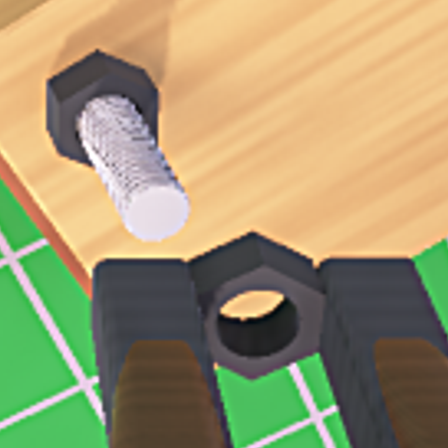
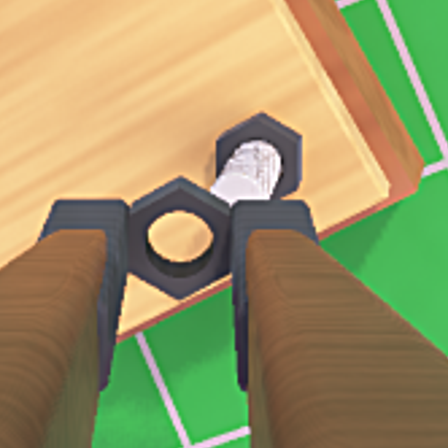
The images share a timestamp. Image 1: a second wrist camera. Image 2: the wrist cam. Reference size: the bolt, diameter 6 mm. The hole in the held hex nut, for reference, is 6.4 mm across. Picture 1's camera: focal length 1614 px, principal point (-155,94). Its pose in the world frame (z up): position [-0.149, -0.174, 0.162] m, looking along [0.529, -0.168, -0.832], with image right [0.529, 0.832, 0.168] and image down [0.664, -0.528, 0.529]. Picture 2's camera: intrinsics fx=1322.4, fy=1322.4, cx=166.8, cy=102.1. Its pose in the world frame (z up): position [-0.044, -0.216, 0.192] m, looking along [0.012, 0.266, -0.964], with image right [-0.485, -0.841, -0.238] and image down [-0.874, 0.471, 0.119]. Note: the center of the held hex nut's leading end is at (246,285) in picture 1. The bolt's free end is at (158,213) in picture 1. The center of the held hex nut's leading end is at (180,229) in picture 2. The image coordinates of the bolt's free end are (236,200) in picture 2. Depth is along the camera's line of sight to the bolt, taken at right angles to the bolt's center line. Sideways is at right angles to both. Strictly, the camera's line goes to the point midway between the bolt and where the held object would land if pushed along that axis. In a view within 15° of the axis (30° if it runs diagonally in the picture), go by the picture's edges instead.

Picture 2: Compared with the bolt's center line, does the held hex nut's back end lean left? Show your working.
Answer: Leading end at (180,229)
10 mm back along its center line: (178,261)
If it were straight, that would be at (159,260)
The difference has a component of 18.8 px right
At about 10.92 px/mm, that's 18.8 / 10.92 = 1.7 mm
Its back end leans asin(1.7 / 10) = 10° that way, so its leading end points left
Answer: no
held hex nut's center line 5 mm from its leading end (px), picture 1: (257,323)
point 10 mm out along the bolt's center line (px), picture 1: (194,280)
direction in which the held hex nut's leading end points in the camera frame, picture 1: [0.05, -0.49, 0.87]
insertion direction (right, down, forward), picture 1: [-0.13, -0.48, 0.87]
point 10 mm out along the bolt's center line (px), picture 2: (220,226)
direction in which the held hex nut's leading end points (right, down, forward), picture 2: [0.03, -0.19, 0.98]
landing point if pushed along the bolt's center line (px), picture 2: (201,199)
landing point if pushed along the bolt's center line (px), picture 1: (200,208)
